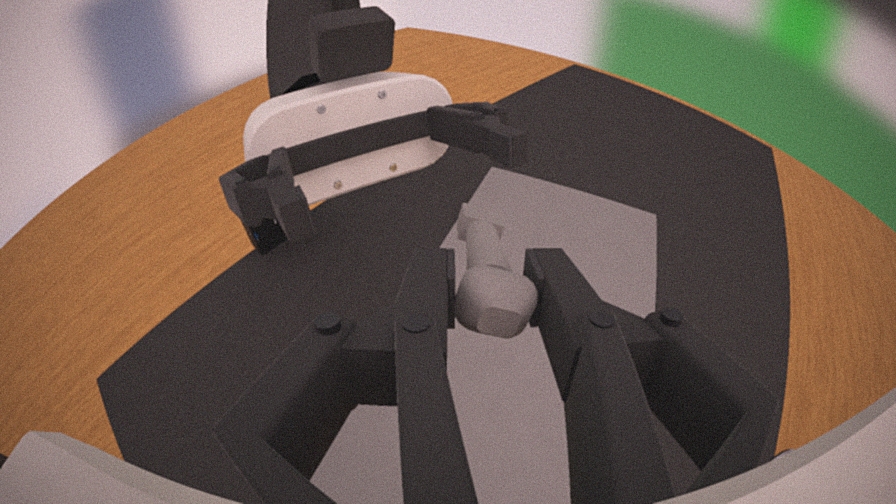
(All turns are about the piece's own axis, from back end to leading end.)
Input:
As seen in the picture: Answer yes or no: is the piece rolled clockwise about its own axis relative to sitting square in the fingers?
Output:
yes
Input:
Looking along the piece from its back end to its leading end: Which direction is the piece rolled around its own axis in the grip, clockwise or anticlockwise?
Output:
clockwise
